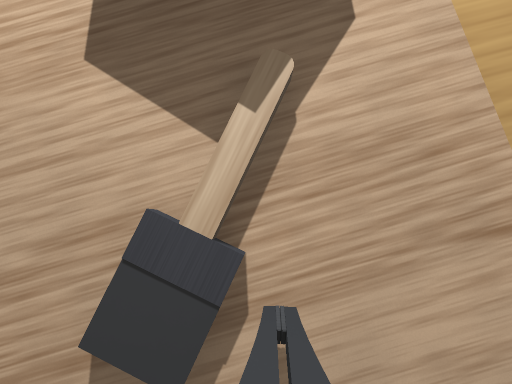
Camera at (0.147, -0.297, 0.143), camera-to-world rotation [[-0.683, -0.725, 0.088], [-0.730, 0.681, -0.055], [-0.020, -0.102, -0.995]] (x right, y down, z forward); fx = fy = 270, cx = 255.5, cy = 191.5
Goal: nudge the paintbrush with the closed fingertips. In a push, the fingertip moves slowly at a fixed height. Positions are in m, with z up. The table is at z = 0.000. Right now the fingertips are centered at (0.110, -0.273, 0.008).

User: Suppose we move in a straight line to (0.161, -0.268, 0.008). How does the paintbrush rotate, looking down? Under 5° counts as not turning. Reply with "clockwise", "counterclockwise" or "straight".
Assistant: straight
